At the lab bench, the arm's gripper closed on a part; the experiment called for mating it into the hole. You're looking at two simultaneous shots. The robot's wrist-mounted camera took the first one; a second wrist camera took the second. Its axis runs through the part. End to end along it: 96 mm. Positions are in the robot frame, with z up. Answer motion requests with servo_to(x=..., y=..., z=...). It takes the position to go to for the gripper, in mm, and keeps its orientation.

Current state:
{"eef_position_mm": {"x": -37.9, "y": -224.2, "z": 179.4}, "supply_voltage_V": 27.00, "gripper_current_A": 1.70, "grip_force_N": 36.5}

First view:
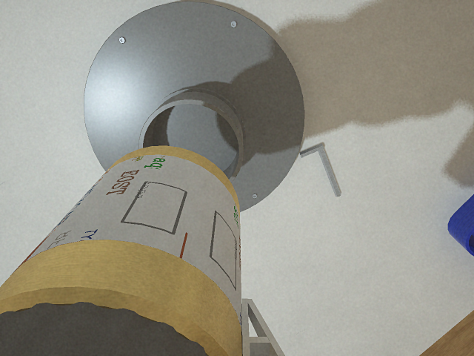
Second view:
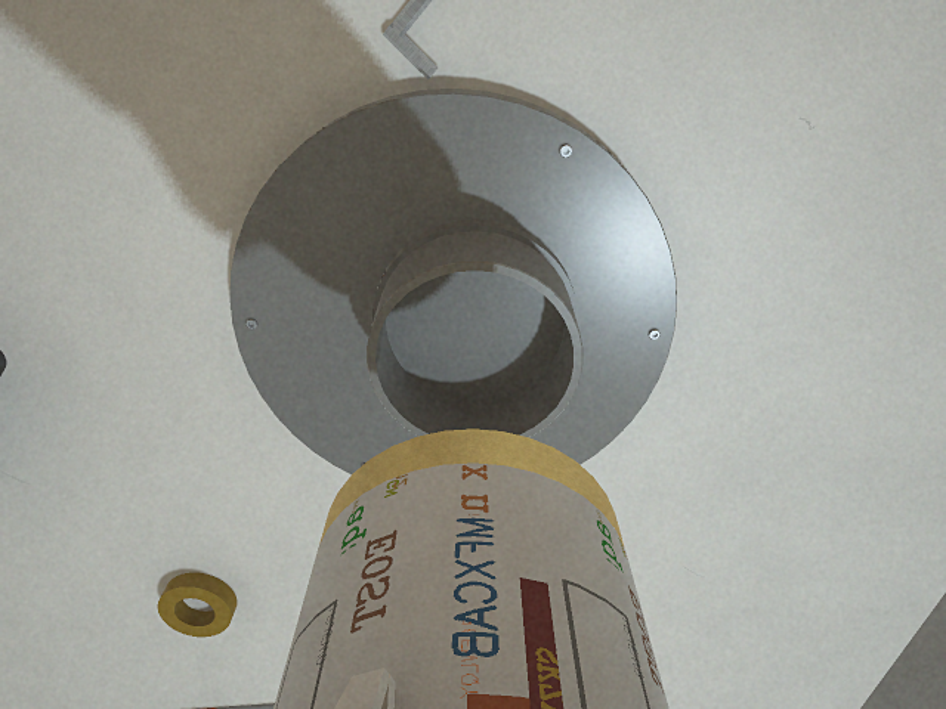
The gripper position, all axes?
{"x": -37.9, "y": -224.2, "z": 179.4}

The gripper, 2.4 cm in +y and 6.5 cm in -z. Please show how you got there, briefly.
Now at {"x": -37.9, "y": -224.2, "z": 179.4}
Move by {"x": 0.0, "y": 24.0, "z": -65.0}
x: -37.9 + 0.0 = -37.9
y: -224.2 + 24.0 = -200.2
z: 179.4 - 65.0 = 114.4
So: servo_to(x=-37.9, y=-200.2, z=114.4)
